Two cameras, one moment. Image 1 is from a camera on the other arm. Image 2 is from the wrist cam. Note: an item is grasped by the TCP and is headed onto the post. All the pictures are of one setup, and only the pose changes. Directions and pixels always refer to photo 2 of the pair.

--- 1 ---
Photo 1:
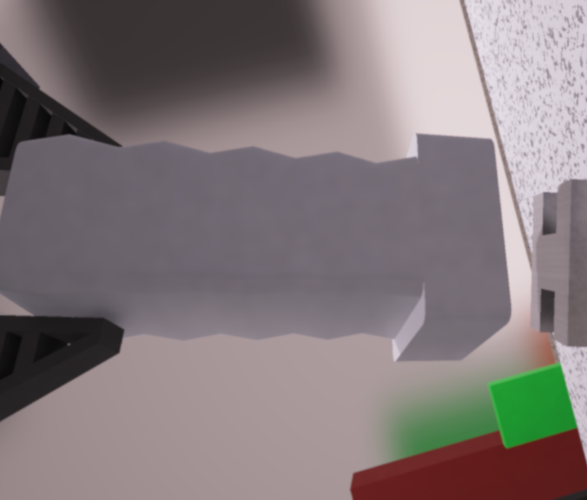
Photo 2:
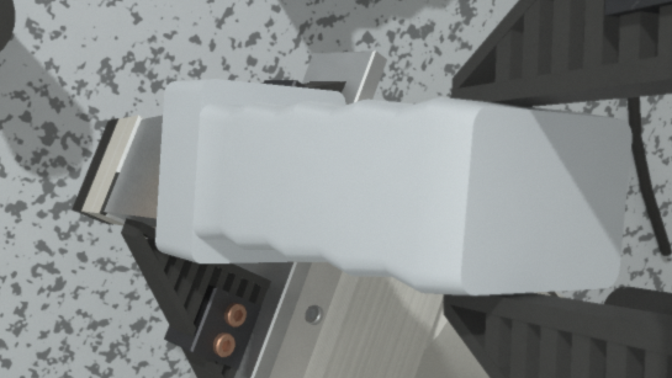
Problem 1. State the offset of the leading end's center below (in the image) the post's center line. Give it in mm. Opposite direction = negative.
-3.2

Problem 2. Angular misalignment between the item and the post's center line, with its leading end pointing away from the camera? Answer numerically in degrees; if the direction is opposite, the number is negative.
-8.2

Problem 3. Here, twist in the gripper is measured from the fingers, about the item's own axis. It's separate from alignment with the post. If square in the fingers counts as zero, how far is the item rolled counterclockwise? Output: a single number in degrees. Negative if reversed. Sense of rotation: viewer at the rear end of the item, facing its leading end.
0.2

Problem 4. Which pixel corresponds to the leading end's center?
(231,170)

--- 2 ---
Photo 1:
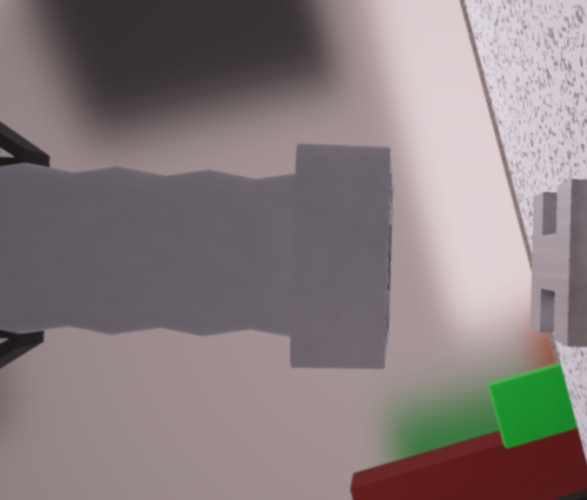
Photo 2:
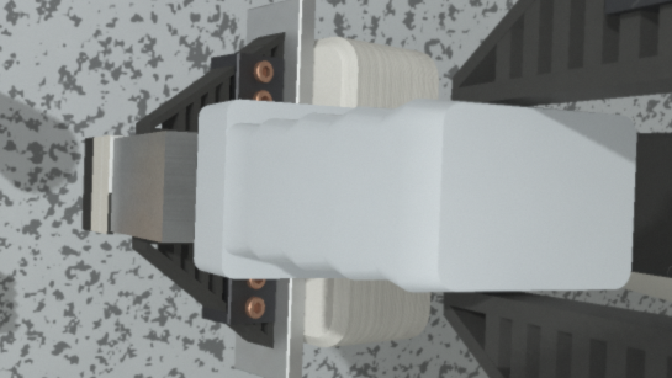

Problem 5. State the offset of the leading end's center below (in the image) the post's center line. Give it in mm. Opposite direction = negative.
0.0

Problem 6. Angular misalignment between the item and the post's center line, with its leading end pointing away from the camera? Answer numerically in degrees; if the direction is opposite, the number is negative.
0.0

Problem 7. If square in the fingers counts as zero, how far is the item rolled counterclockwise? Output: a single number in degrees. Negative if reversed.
0.0

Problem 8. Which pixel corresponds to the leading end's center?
(270,190)

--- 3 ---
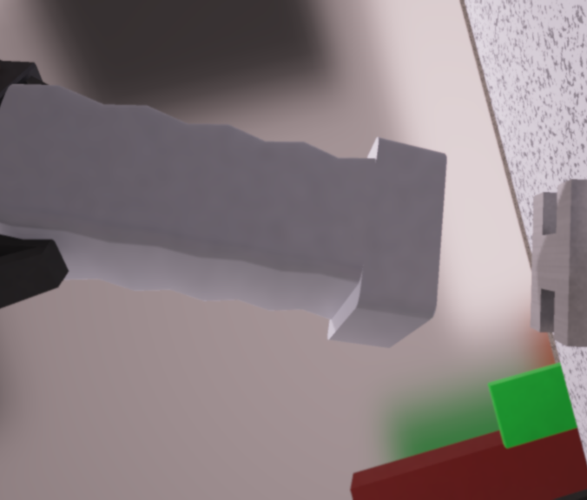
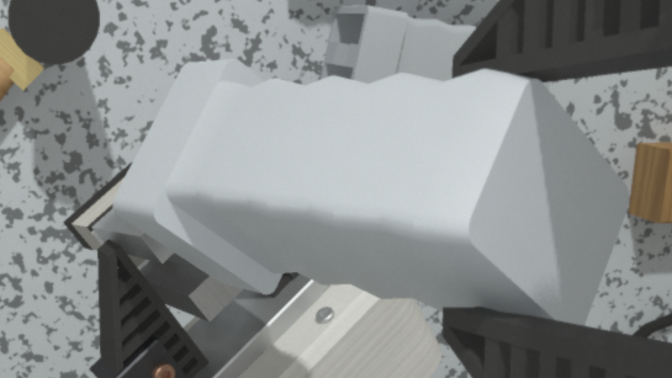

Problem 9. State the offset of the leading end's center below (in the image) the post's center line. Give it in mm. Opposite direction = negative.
-13.3

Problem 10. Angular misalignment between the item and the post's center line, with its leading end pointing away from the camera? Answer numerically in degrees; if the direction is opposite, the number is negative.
-15.2

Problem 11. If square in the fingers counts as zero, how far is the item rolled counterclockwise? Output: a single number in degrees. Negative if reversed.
-27.8

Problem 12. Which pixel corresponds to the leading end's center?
(206,175)

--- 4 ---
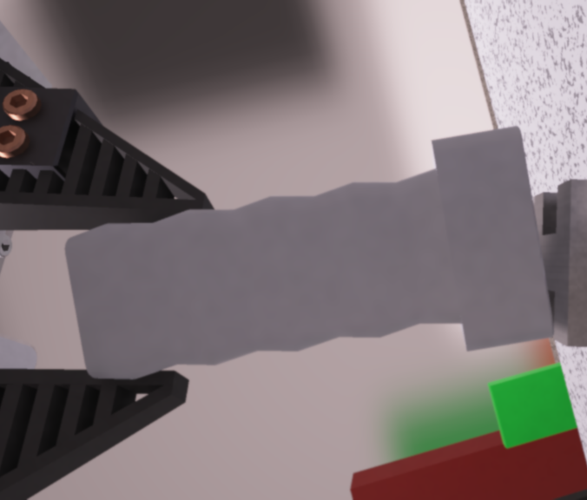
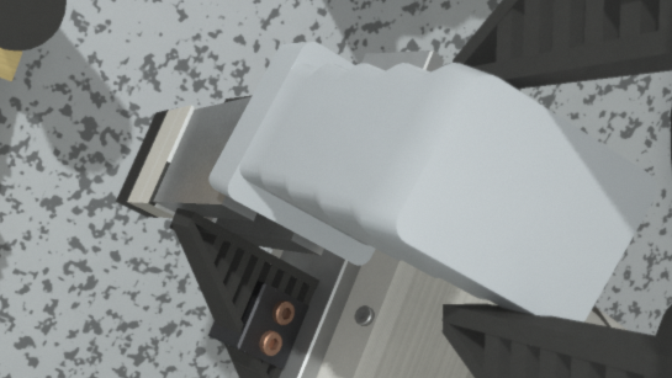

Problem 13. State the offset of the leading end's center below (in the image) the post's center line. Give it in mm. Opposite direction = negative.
-5.0

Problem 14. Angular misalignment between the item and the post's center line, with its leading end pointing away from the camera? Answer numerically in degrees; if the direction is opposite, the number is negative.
9.0

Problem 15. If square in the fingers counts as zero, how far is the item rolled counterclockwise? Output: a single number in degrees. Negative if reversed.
-25.2

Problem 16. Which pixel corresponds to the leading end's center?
(310,149)

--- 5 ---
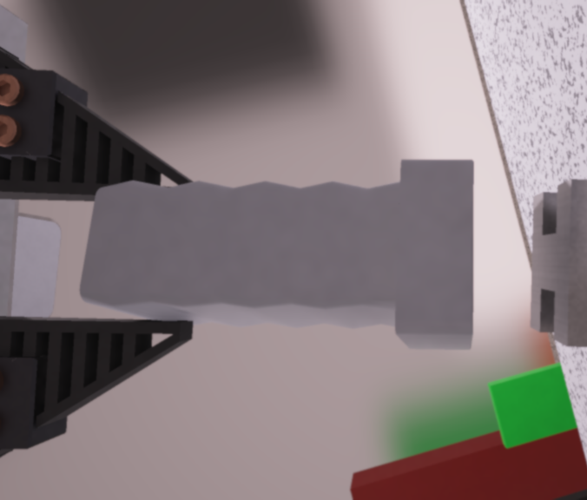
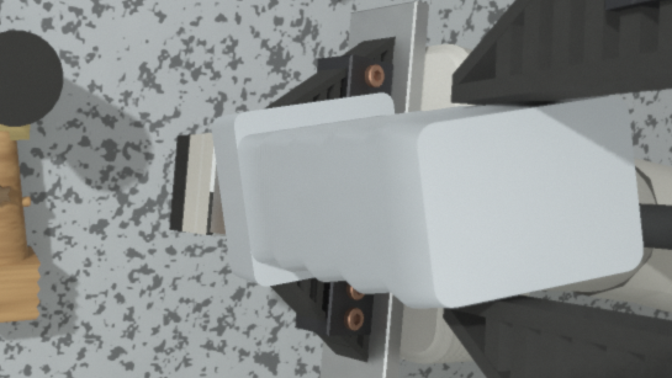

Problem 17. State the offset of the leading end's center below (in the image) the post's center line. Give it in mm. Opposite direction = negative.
-0.6

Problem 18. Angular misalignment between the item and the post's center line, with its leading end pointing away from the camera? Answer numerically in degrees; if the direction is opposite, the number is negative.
6.2

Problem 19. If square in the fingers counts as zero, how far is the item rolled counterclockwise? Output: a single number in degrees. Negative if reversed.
10.6

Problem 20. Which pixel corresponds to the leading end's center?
(295,186)
